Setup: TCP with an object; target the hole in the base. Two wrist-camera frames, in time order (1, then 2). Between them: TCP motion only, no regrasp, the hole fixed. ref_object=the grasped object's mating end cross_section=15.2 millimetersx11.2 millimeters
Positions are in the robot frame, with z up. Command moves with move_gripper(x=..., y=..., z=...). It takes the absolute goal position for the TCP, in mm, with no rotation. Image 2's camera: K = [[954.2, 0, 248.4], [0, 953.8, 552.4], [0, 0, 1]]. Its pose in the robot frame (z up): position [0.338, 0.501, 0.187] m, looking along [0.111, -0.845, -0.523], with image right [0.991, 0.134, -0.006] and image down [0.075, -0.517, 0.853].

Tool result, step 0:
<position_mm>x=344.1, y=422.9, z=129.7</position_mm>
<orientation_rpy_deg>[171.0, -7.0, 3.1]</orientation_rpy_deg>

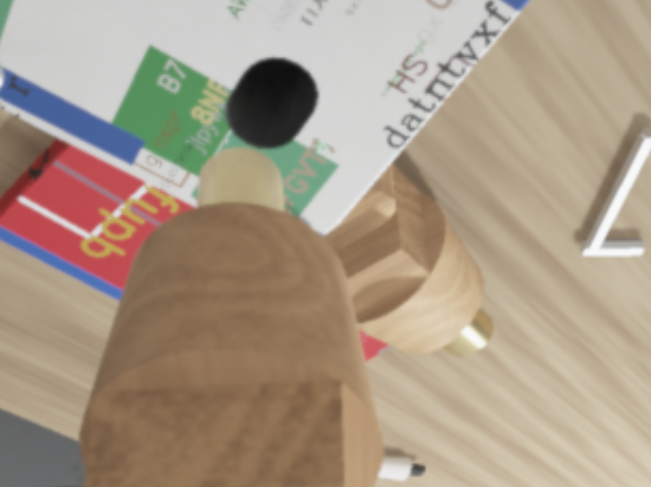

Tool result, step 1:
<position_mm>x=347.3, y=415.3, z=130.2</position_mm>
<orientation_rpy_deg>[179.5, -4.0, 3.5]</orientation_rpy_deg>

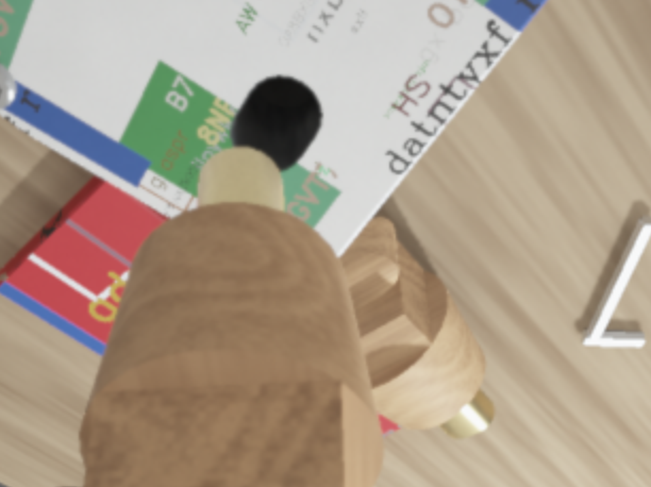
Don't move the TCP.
move_gripper(x=347.3, y=415.3, z=130.2)
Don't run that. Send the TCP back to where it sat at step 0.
move_gripper(x=344.1, y=422.9, z=129.7)
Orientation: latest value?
[179.5, -4.0, 3.5]
